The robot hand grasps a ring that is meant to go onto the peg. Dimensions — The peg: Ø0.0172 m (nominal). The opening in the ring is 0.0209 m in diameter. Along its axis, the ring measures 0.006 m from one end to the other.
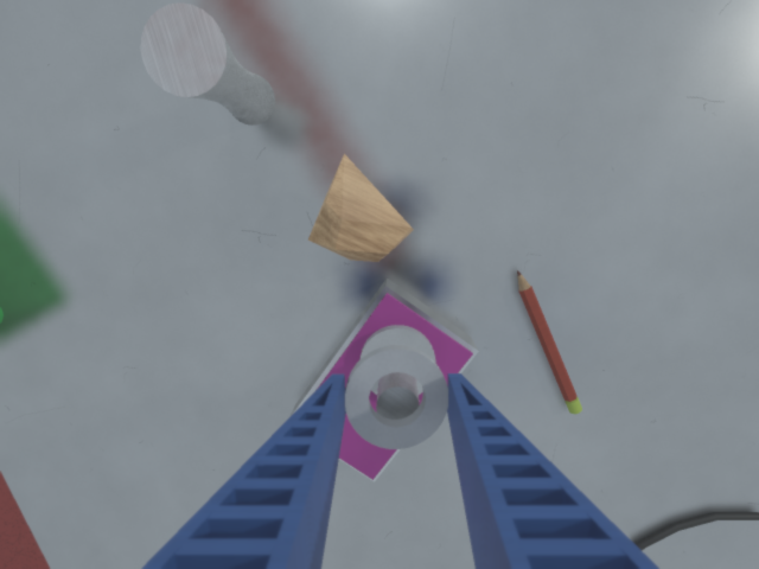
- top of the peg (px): (397, 407)
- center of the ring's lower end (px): (395, 393)
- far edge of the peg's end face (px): (397, 426)
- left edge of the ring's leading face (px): (345, 394)
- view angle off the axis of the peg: 27 degrees
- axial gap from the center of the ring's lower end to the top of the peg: 5 mm
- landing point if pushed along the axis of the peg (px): (395, 387)
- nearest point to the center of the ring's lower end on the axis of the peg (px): (397, 413)
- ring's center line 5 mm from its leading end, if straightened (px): (395, 399)

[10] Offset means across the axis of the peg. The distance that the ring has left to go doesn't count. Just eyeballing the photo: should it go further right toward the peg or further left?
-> It should go further right.

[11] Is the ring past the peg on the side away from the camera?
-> No

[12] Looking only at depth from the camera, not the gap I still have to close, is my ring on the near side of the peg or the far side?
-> It's on the near side.

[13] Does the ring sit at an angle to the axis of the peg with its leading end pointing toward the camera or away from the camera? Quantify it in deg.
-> away, 4 degrees

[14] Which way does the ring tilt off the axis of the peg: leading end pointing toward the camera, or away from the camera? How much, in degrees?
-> away, 4 degrees

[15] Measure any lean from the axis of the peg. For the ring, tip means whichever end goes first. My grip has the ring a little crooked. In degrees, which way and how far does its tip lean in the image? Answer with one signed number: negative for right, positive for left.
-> 5°

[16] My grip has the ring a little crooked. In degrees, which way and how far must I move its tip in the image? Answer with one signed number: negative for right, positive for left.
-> -5°
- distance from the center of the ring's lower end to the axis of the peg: 8 mm
